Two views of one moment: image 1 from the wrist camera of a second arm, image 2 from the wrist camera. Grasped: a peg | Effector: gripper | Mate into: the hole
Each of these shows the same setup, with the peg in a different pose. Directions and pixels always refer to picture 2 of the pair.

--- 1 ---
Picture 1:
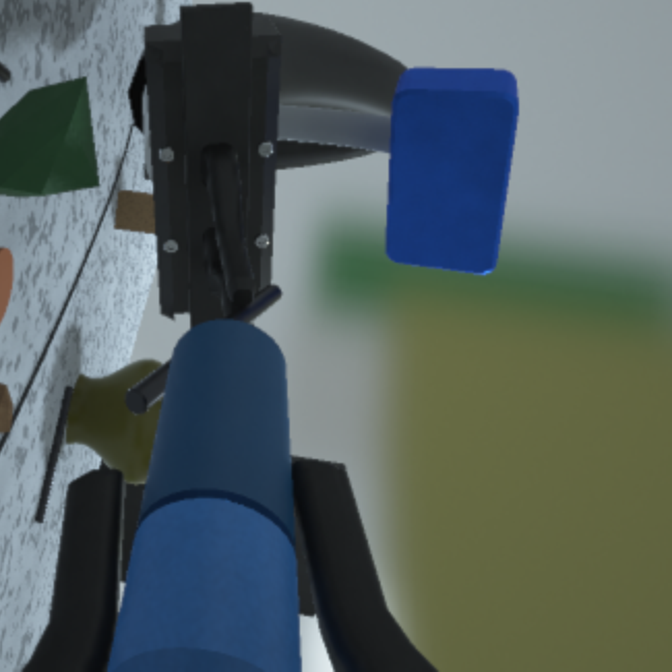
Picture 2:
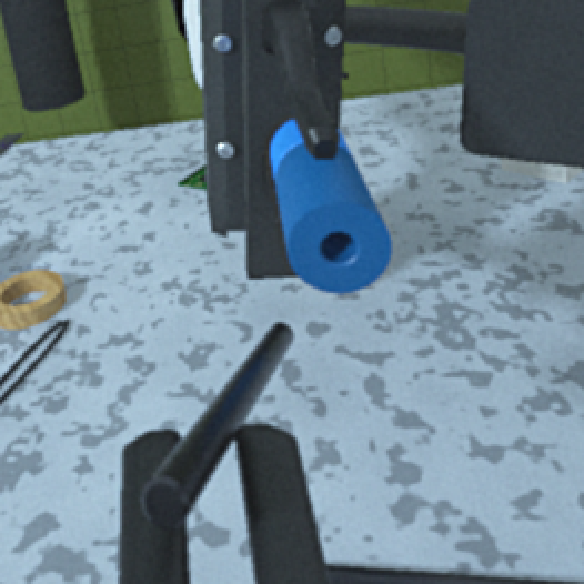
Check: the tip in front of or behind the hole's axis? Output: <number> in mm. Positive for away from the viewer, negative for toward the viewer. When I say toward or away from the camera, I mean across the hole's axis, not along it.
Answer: +14
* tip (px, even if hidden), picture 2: (281, 334)

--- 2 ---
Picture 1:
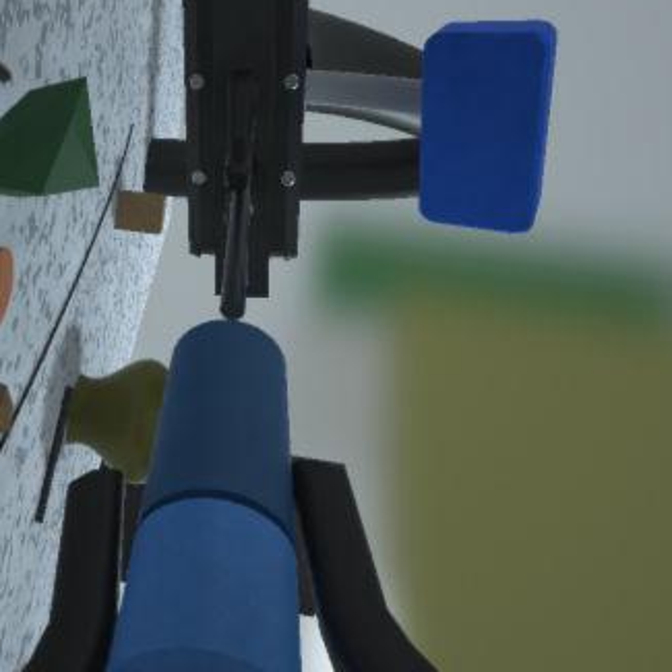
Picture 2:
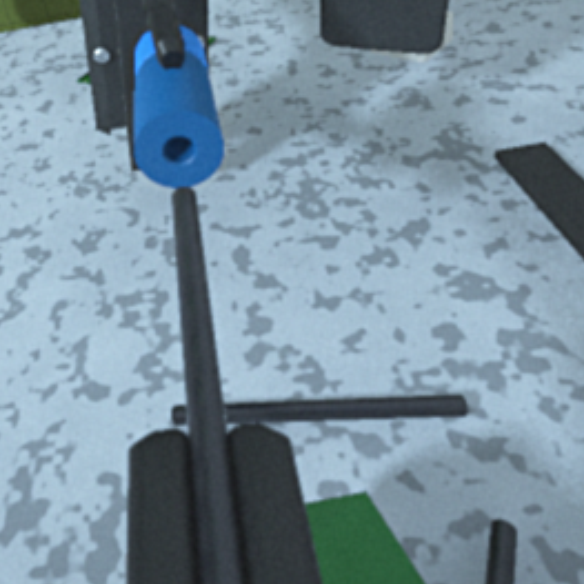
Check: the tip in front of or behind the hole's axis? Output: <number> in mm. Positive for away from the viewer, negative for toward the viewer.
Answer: 0
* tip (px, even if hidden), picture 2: (183, 195)

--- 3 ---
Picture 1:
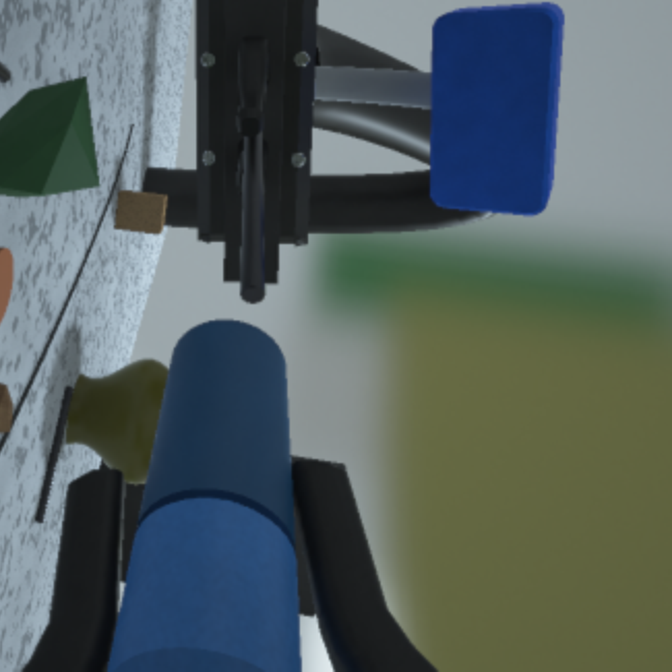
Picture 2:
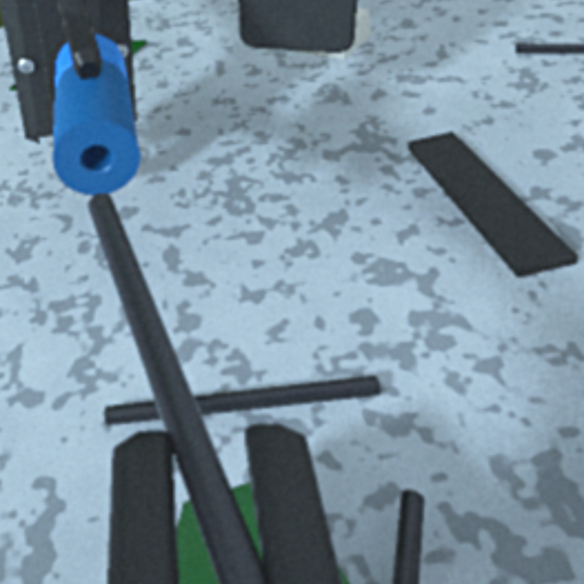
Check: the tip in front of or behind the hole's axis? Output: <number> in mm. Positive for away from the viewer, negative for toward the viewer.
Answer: -4
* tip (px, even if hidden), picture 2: (99, 202)

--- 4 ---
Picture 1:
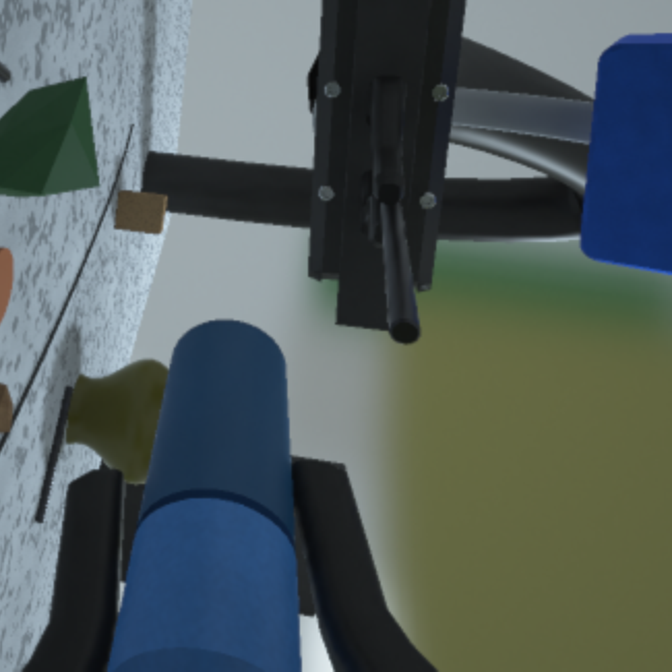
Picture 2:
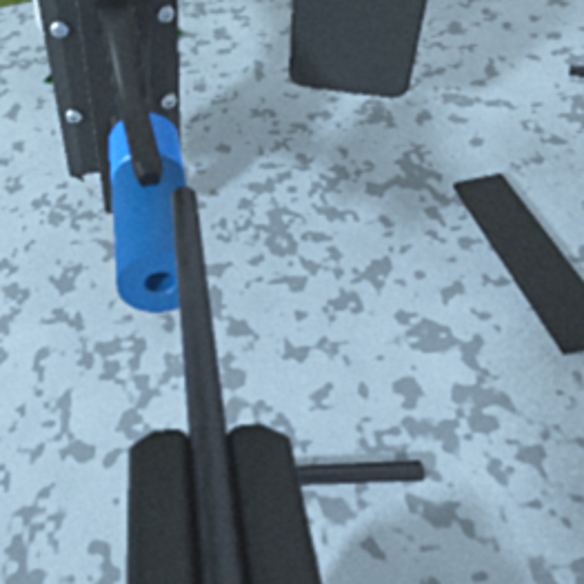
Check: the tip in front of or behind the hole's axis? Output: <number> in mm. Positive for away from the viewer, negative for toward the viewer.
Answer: -27
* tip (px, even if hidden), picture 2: (183, 195)

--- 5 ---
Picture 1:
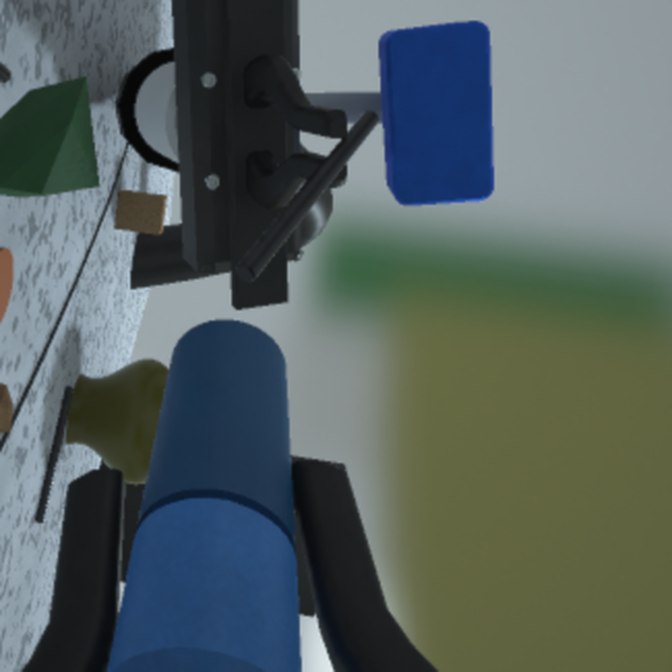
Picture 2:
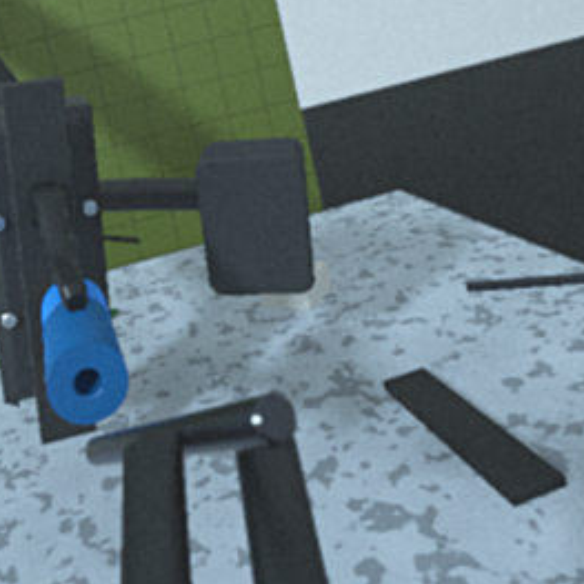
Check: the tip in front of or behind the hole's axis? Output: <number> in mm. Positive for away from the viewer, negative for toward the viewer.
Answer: -2
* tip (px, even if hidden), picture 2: (97, 451)
